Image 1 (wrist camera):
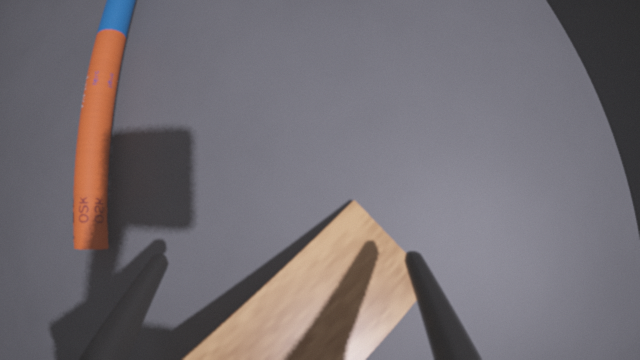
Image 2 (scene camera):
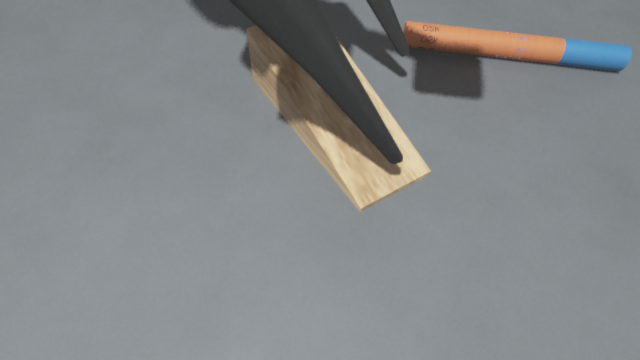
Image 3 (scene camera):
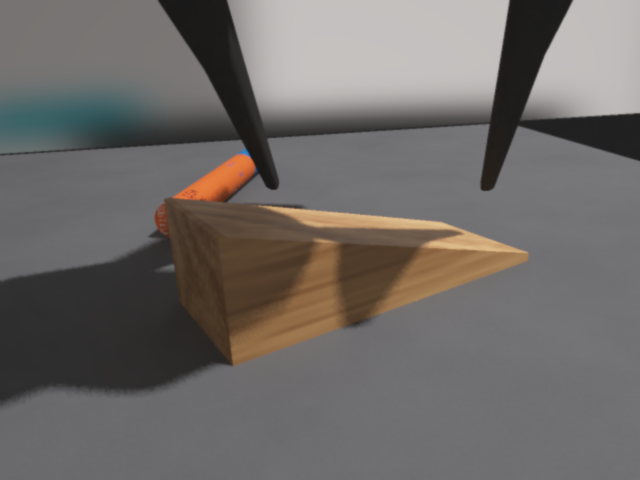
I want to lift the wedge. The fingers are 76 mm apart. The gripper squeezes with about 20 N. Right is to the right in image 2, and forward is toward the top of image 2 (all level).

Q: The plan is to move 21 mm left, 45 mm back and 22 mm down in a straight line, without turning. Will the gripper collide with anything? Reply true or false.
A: true
